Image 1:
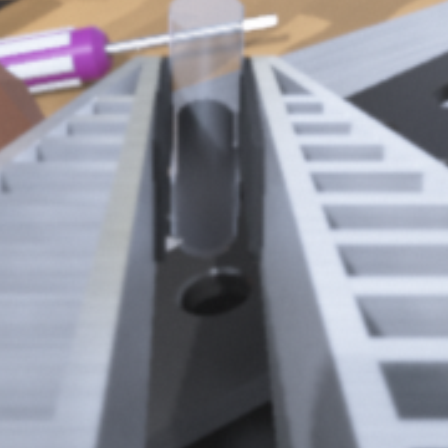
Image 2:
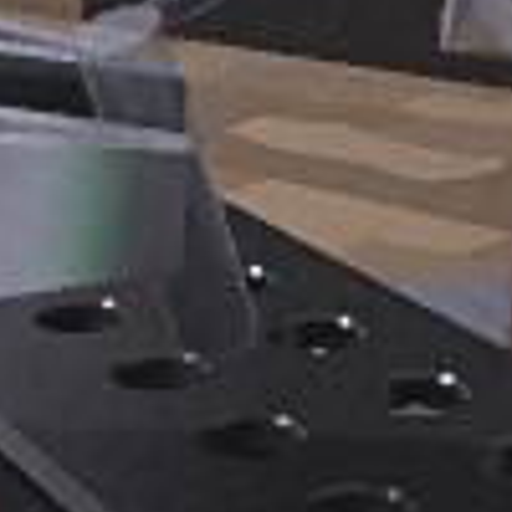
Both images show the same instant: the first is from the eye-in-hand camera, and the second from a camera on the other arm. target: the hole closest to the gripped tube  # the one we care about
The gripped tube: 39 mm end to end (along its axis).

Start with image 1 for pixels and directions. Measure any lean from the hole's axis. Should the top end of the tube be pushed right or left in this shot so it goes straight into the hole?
Left.

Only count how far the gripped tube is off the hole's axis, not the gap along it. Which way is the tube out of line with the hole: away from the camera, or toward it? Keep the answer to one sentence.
It is out of line toward the camera.

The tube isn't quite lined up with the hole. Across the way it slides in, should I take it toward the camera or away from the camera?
away

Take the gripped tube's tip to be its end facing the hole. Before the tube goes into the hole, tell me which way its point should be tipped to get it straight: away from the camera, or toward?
Toward

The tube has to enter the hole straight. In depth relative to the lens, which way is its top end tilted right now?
Toward the lens

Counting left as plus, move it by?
0.7 mm

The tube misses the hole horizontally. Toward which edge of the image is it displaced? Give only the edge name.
right
